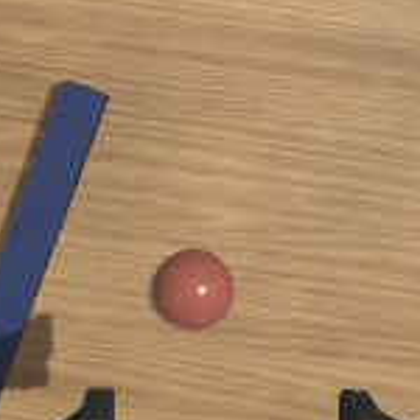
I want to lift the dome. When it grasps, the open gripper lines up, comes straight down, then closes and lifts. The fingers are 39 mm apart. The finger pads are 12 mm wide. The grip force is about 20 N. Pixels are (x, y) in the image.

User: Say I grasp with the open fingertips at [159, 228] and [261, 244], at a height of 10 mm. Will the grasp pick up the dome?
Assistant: No.
